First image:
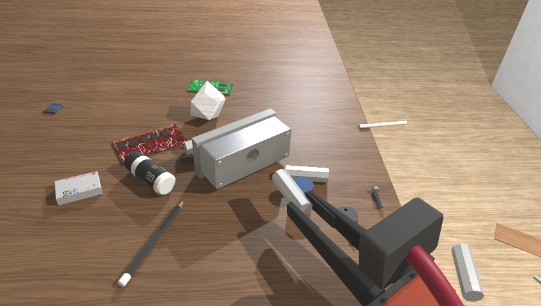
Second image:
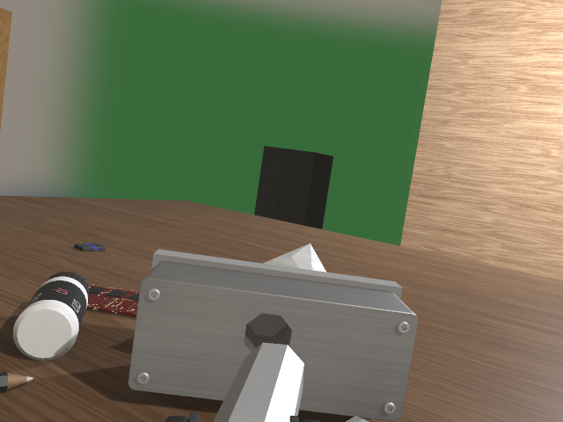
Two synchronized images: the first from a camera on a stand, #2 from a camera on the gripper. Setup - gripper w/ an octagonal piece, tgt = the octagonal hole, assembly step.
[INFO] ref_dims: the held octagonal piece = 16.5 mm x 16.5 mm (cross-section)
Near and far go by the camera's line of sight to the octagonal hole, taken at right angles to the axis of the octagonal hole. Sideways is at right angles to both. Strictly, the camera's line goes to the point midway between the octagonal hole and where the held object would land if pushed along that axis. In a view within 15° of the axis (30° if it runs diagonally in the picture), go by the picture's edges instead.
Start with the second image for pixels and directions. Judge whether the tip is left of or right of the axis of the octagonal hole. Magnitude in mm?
1.0 mm right

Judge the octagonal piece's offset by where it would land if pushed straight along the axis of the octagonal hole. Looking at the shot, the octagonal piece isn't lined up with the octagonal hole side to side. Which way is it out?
Right

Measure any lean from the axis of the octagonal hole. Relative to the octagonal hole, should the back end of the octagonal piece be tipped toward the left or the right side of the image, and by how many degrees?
Toward the right side, 9 degrees

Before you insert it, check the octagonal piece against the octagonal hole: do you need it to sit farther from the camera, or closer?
Farther

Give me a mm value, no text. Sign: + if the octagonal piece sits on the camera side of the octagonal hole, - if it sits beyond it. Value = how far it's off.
6.2
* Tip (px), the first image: x=279, y=175
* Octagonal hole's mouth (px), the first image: x=252, y=155
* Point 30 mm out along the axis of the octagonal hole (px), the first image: x=268, y=170
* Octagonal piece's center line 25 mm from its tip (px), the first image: x=290, y=191
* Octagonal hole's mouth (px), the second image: x=267, y=336
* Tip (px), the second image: x=273, y=372
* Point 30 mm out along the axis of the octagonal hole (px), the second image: x=270, y=368
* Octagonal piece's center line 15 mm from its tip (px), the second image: x=265, y=397
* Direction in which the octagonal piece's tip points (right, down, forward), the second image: [0.12, -0.10, 0.99]
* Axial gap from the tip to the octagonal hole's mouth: 47.8 mm
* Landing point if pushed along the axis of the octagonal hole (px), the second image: x=269, y=319
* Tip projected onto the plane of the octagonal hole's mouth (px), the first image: x=252, y=151

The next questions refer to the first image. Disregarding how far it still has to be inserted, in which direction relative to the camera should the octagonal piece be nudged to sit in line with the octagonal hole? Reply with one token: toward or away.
away

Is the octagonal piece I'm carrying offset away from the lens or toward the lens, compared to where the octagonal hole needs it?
It's offset toward the lens.

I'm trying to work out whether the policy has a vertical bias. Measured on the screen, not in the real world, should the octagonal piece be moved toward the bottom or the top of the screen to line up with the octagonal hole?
Bottom

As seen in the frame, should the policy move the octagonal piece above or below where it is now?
Below
